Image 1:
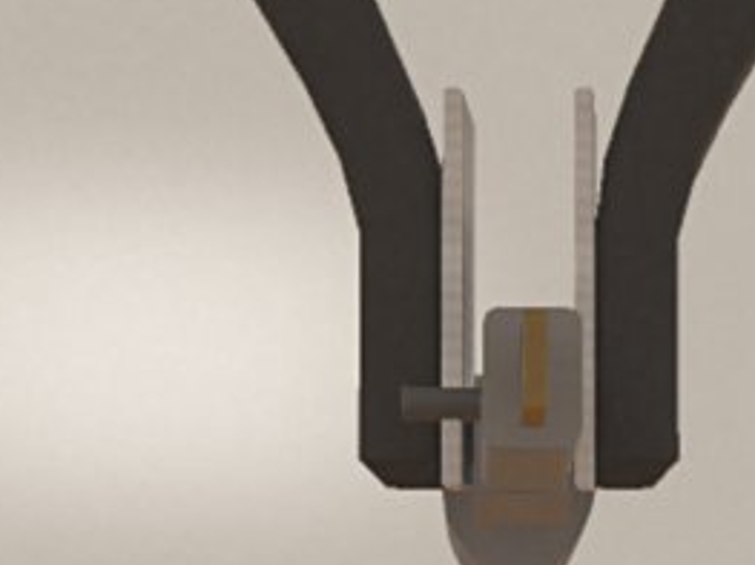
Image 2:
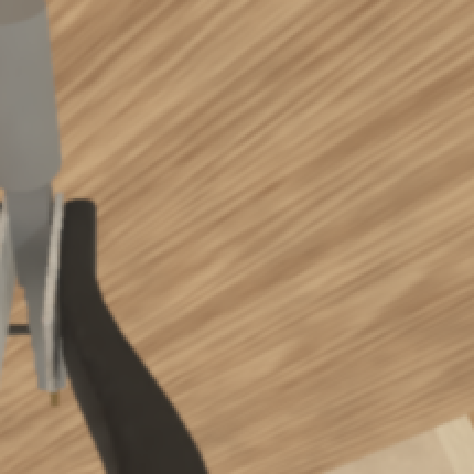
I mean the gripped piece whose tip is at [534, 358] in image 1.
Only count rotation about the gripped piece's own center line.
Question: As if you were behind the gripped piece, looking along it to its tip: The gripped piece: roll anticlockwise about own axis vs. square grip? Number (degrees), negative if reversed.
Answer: 0.5
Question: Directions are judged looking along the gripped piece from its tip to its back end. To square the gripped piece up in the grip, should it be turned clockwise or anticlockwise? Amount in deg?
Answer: 0.5° anticlockwise
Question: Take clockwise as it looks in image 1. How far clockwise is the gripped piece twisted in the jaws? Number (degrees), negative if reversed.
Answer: 0.5
